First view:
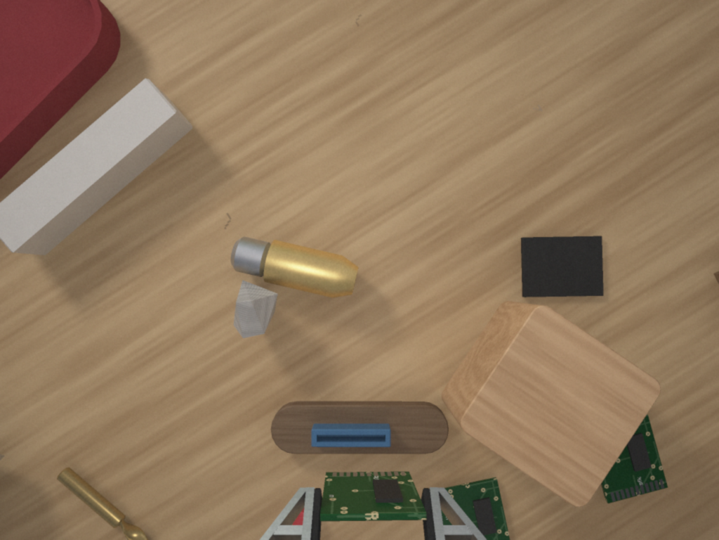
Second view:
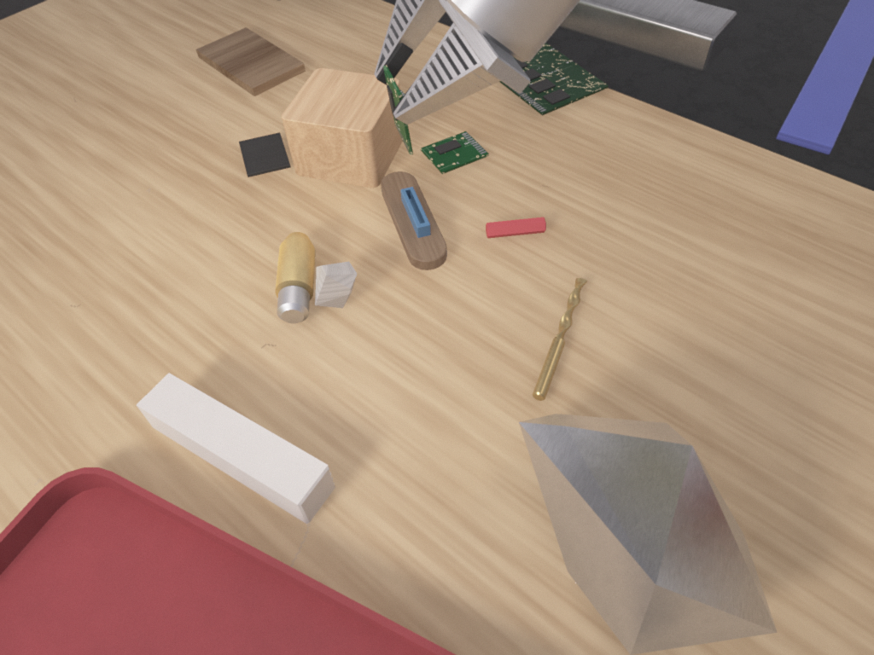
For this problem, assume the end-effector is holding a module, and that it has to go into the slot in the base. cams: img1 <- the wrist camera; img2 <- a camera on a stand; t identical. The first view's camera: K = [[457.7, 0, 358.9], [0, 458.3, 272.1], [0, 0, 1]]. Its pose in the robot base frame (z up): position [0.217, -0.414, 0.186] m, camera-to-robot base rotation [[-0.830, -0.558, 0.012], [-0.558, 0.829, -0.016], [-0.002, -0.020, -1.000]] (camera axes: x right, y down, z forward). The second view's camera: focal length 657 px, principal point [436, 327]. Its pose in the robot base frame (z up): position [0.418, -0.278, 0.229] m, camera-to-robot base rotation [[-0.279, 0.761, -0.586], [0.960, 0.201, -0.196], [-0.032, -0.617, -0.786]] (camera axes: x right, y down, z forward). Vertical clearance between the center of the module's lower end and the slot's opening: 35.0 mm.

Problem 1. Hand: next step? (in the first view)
Tilt the module's rear end 5.1 degrees away from the camera, pivoting on its leading end. Move the module 5.6 mm left and 1.4 mm away from the camera. Then push it straight in.
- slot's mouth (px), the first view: [351, 438]
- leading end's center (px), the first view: [367, 474]
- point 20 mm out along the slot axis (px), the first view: [349, 459]
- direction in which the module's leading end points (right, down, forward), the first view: [-0.03, 0.11, 0.99]
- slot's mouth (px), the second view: [415, 206]
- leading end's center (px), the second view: [404, 139]
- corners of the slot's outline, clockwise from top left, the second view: [405, 190], [410, 189], [425, 222], [420, 223]
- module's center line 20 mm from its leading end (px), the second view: [396, 100]
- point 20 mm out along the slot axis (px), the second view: [412, 173]
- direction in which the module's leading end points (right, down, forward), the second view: [0.12, 0.61, 0.78]
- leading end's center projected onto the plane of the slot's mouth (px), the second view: [409, 199]
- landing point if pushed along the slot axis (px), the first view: [366, 434]
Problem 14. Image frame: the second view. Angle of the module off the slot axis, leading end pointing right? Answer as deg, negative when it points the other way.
5.3
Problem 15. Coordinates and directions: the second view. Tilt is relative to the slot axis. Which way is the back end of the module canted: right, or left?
It's canted left.
